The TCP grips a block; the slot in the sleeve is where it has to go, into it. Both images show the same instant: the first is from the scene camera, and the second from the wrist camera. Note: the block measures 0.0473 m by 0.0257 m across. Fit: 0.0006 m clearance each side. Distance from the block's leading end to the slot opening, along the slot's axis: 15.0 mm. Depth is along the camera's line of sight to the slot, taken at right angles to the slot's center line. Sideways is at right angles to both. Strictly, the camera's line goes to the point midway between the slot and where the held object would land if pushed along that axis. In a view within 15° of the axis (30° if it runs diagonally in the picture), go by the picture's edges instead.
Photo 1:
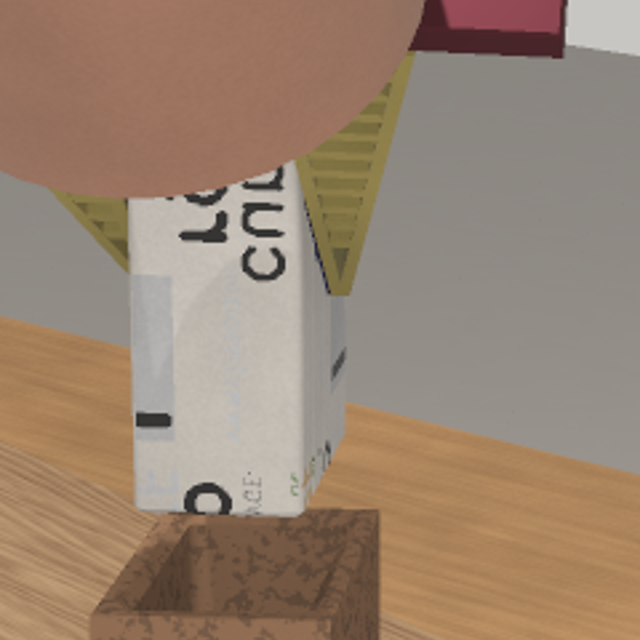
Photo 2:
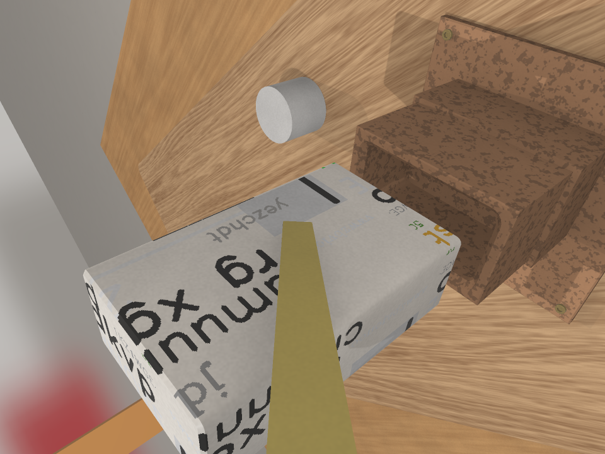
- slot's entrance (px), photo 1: (244, 558)
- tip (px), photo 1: (245, 472)
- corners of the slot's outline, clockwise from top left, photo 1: (190, 512), (348, 516), (304, 609), (127, 605)
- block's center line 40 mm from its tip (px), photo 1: (242, 234)
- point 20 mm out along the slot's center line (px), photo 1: (242, 443)
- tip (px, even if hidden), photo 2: (384, 230)
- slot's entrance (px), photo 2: (414, 213)
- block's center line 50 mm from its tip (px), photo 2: (251, 310)
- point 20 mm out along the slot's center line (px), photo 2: (373, 238)
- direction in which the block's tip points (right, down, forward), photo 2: [0.74, -0.38, 0.56]
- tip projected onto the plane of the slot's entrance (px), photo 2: (414, 212)
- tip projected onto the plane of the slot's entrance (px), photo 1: (247, 558)
